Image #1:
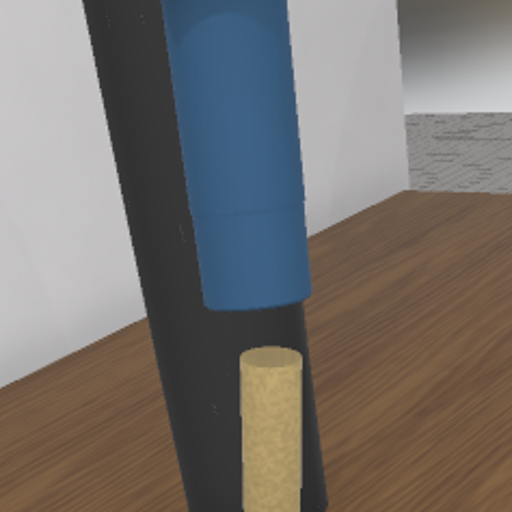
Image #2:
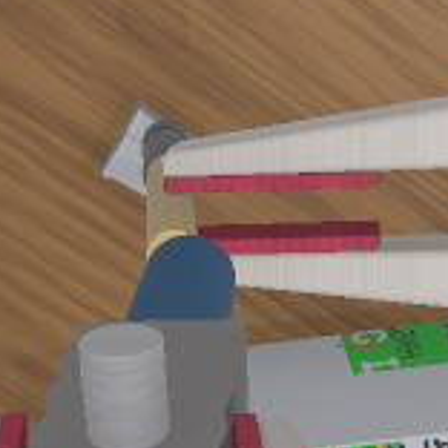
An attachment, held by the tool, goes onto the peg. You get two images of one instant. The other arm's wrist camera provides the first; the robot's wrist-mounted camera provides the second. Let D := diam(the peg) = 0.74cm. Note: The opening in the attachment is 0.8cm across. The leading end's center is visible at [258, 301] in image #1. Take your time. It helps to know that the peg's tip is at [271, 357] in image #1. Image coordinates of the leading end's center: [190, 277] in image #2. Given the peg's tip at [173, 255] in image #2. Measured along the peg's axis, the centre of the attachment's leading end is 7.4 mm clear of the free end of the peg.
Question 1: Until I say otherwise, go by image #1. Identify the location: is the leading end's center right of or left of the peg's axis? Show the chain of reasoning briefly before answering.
Leading end at [258, 301], peg at [271, 357]
Gap along the axis ≈ 7.4 mm
Pushed straight on, it lands at [259, 363]
Its miss has a component of 11.7 px left
Scale that way ≈ 8.4 px/mm
Offset = 11.7 / 8.4 = 1.4 mm
Final answer: Left
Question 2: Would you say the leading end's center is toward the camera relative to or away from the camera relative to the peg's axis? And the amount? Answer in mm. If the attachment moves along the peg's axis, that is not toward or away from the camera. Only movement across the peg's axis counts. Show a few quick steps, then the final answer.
Image #1: leading end at [258, 301], peg at [271, 357]
Image #2: leading end at [190, 277], peg at [173, 255]
Let g be the gap along the axis, d the offset away from image #1's camera, and s the offset to the right in image #1
s ≈ -1.4 mm
In image #1 it looks 6.3 mm out along the axis: 0.94 g + 0.33 d = 6.3
In image #2 it looks 2.1 mm across the axis (right is positive): -1.0 d - 0.01 s = 2.1
Solving: g = 7.4 mm, d = -2.1 mm
Final answer: Toward, 2.1 mm
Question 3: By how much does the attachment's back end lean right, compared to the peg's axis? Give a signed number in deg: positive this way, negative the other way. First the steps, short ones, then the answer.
Leading end at [258, 301]
20 mm back along its center line: [236, 109]
If it were straight, that would be at [256, 109]
The difference has a component of 19.8 px left
At about 9.5 px/mm, that's 19.8 / 9.5 = 2.1 mm
Its back end leans asin(2.1 / 20) = 6° that way, so its leading end points right
Final answer: -6
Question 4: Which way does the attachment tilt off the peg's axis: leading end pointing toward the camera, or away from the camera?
Toward
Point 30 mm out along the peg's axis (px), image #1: [269, 79]
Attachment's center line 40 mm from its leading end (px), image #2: [155, 409]
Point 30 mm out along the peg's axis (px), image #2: [177, 315]
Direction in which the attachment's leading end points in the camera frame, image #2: [0.12, -0.49, 0.87]
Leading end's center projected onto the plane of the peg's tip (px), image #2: [188, 264]
